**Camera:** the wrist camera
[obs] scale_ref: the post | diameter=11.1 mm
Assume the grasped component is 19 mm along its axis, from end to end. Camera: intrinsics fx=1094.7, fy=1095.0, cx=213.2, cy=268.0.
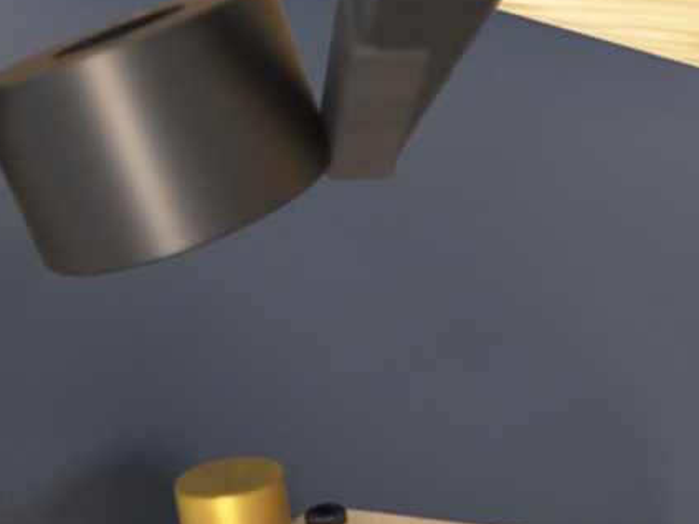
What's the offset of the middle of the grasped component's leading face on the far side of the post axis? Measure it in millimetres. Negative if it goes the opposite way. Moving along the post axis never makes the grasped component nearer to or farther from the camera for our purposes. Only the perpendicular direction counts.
5.5
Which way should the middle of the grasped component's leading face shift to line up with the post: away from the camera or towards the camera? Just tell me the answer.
Towards
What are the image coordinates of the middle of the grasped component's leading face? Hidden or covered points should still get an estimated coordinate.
(187, 206)
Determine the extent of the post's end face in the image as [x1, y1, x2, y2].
[174, 456, 283, 498]
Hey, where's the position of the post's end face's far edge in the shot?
(226, 458)
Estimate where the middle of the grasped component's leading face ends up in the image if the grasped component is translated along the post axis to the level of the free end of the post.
(227, 458)
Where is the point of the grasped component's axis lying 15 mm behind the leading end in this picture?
(132, 67)
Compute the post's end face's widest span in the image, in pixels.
110 px
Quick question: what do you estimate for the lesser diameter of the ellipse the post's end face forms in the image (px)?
39 px
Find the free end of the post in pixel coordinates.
(228, 476)
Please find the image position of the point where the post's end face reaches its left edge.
(174, 485)
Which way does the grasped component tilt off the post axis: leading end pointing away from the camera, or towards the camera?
Away
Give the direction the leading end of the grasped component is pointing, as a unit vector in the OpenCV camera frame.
[0.35, 0.89, 0.30]
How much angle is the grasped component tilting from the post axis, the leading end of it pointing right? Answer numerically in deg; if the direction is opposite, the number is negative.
12
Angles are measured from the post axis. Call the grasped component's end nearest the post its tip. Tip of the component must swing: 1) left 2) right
1
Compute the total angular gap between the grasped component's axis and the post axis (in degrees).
15°
